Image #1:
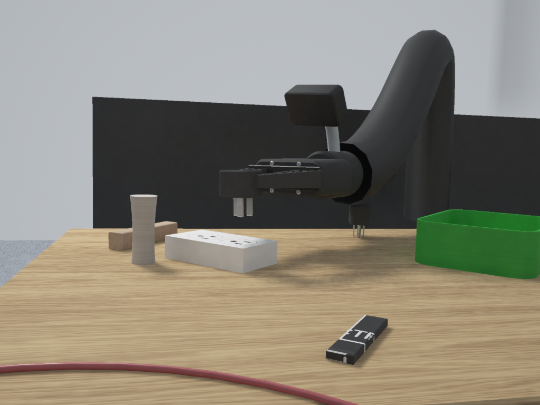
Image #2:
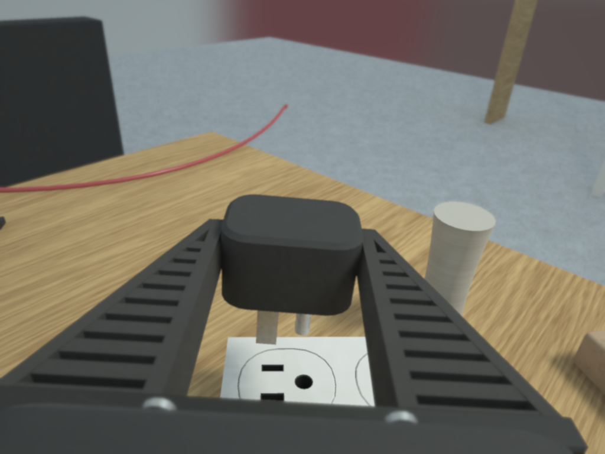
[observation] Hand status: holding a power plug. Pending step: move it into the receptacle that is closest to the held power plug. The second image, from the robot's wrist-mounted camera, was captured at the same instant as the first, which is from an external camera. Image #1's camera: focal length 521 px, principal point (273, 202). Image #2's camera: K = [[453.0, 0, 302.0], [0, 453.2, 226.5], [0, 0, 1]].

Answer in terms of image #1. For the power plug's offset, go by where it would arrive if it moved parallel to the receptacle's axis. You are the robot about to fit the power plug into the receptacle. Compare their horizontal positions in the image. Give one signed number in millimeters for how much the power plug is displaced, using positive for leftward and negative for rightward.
-2 mm

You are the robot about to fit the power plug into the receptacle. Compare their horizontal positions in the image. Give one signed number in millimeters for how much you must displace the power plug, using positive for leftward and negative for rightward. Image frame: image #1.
+2 mm

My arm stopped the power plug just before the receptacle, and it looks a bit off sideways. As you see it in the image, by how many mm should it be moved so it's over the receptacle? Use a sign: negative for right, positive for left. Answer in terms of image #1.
+2 mm

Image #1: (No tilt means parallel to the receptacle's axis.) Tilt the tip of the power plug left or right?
Left

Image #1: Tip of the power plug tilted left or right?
Right

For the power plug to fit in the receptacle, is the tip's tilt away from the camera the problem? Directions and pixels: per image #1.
No

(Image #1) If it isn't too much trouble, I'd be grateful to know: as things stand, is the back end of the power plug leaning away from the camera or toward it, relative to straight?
Away

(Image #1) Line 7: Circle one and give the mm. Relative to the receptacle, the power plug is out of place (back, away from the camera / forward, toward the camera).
Forward, toward the camera, 1 mm
